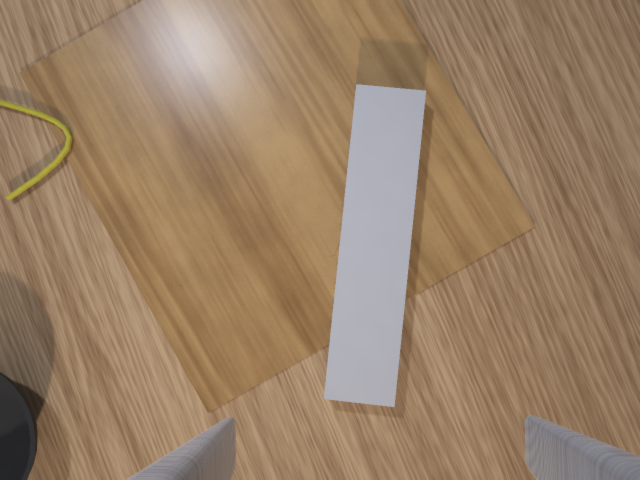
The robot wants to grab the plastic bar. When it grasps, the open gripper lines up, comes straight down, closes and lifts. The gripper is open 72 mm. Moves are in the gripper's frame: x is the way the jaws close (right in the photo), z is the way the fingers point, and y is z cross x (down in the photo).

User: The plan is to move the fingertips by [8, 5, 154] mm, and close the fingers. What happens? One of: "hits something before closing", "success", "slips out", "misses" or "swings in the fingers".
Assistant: success

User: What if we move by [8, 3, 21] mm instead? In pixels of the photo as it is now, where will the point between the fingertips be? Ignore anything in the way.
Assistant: [398, 417]
